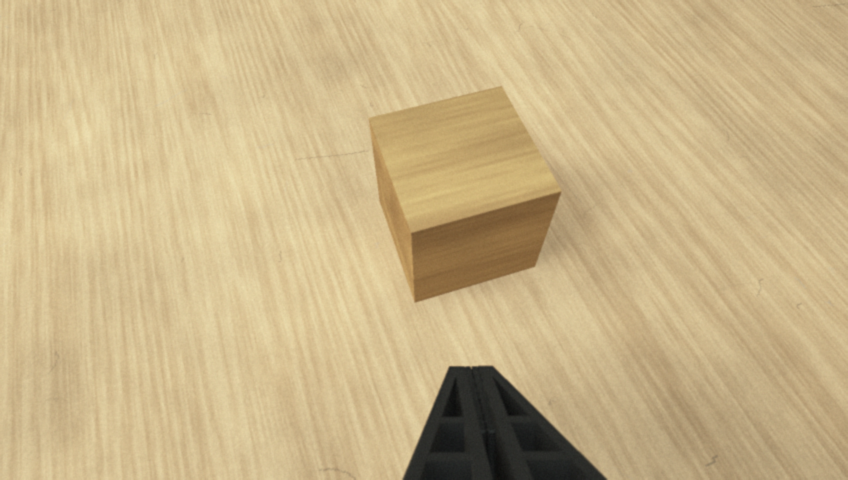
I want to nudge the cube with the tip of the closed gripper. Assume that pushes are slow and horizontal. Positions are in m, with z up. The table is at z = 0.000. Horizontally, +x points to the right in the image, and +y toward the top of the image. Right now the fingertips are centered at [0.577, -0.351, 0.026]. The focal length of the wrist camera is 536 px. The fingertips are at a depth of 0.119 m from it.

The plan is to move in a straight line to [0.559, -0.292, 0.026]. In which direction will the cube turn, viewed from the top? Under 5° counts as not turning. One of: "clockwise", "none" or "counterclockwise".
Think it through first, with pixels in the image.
The push goes from [471, 385] to [398, 174].
In the image, it goes mostly up.
The center of mass is at [457, 197]. Projected to the push's height, it's at [458, 182].
The push's line passes left of the center of mass.
Pushing up, left of the center of mass, turns it clockwise.
Answer: clockwise
